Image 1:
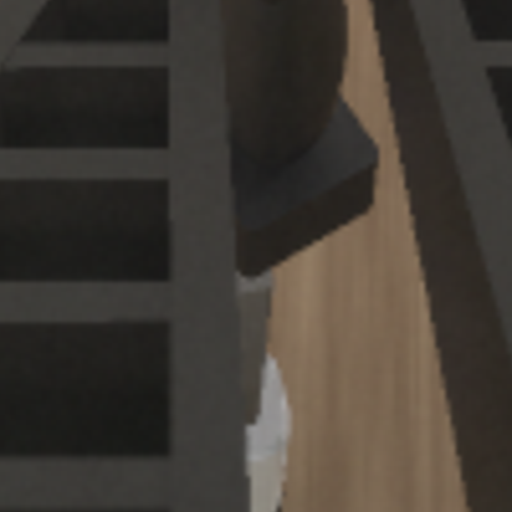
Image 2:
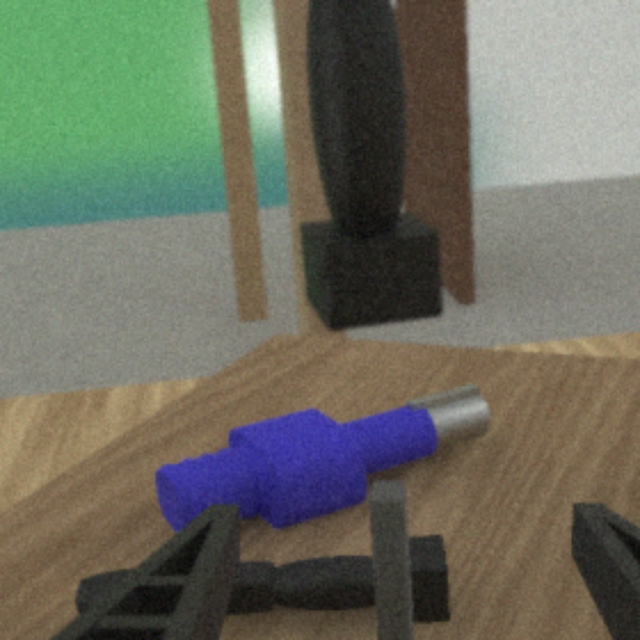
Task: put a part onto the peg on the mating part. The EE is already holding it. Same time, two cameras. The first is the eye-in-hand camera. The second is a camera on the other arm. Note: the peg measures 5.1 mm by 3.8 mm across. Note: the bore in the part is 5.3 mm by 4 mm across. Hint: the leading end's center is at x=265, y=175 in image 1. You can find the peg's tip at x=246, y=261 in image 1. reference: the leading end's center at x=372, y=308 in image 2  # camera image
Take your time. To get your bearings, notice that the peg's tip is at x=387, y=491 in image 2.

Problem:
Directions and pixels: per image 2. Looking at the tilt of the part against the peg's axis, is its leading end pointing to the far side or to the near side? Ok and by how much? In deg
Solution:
0°
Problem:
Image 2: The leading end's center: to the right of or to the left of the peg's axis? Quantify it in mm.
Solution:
0 mm
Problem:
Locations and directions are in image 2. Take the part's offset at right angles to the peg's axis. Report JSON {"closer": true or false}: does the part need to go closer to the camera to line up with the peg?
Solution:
{"closer": false}
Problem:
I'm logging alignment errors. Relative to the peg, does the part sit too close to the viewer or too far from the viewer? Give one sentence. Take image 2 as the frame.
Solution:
It sits too close to the viewer.
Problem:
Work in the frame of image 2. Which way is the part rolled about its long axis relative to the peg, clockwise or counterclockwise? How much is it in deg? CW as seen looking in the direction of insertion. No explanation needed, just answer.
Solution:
19° counterclockwise
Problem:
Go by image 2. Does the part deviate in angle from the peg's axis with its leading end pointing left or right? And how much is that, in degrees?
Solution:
1° right
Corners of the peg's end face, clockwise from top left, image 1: x=217, y=237, x=261, y=228, x=275, y=286, x=231, y=295
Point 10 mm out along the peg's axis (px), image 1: x=251, y=206
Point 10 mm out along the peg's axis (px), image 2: x=382, y=406
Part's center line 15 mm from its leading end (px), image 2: x=360, y=158
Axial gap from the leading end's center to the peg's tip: 22 mm
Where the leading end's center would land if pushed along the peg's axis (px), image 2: x=384, y=505
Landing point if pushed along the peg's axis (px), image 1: x=254, y=299
